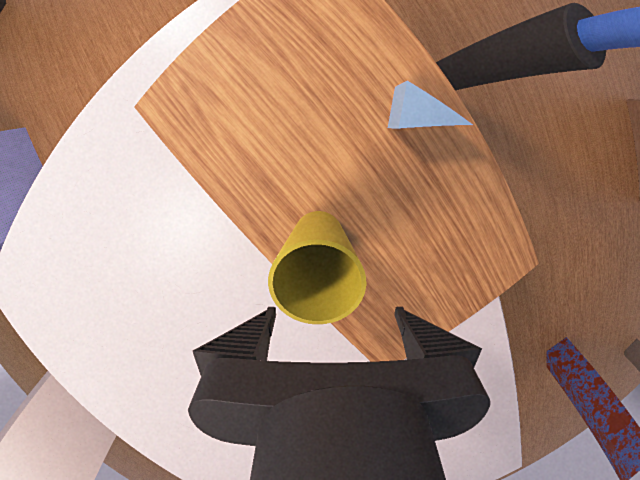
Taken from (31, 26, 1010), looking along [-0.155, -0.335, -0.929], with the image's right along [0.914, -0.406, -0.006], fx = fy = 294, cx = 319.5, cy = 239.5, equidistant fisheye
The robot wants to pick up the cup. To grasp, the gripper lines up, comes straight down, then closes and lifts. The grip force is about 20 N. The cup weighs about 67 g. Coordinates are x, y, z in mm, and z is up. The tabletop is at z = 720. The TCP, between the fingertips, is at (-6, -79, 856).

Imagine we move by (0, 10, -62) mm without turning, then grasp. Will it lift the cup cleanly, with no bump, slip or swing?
No.
